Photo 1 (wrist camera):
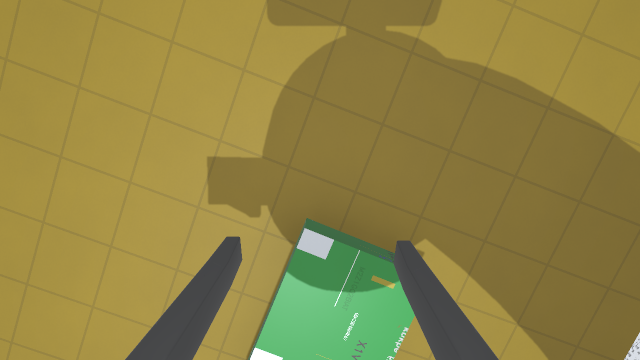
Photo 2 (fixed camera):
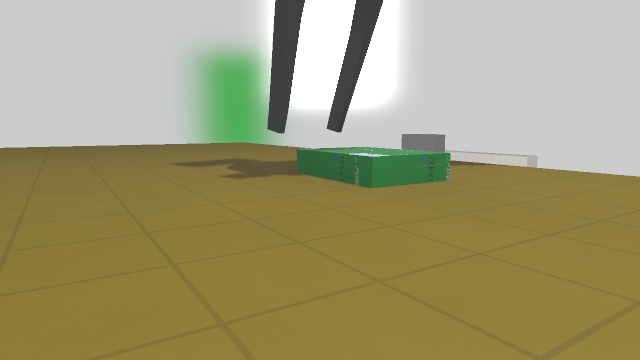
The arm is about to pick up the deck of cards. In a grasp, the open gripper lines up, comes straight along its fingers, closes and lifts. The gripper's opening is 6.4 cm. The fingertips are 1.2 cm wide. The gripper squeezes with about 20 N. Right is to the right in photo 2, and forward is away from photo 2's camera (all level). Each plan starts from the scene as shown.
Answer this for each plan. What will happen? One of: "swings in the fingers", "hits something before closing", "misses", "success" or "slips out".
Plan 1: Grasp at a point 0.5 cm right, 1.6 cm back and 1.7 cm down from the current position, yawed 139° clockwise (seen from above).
slips out
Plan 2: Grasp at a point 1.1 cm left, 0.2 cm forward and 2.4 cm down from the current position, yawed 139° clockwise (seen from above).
slips out
